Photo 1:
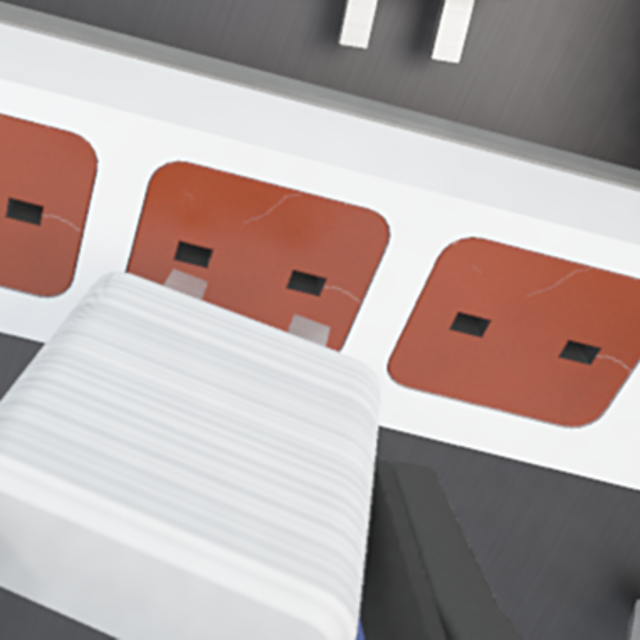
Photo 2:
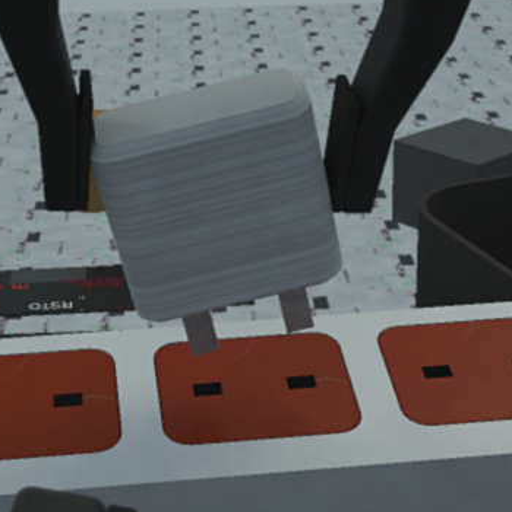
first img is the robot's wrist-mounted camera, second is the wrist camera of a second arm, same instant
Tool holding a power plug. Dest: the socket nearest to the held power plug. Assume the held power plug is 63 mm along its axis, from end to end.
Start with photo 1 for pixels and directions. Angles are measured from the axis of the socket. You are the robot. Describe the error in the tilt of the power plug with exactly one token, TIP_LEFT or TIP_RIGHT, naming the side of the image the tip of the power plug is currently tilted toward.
TIP_RIGHT
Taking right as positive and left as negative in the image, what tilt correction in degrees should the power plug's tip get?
-12°
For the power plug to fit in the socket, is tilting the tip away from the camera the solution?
No
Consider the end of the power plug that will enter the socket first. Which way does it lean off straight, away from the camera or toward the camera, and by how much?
Away from the camera, 3°
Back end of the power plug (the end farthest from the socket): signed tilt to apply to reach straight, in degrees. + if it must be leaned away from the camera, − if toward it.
3°
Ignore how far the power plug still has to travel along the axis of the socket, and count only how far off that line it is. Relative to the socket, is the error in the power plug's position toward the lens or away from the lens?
Toward the lens
